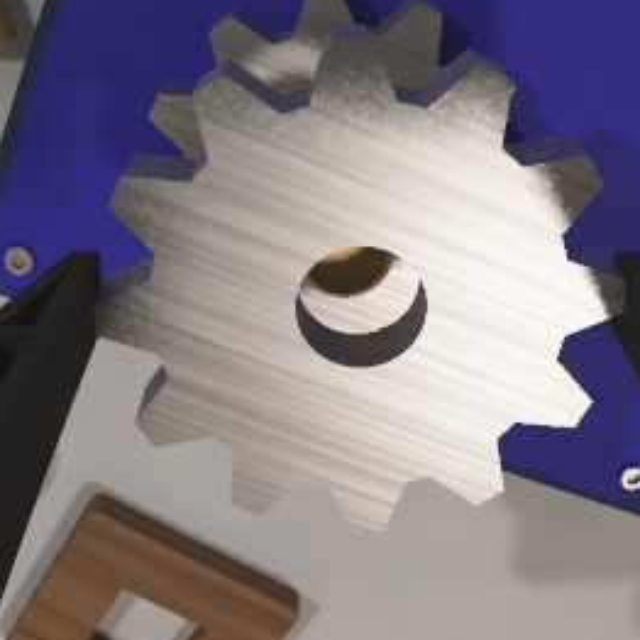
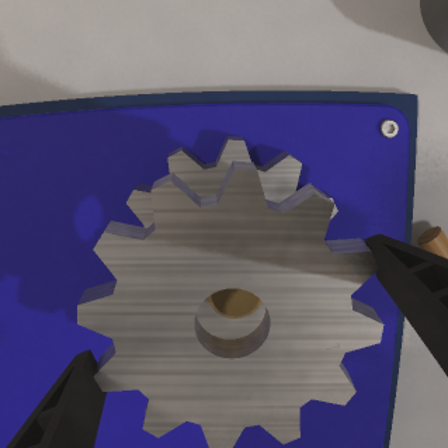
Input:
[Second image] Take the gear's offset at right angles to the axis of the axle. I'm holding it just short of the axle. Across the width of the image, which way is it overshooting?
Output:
To the left.
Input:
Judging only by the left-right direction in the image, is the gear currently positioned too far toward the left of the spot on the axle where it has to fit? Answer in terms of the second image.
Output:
Yes
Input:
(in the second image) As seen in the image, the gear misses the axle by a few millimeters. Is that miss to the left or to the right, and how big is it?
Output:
To the left, 1 mm
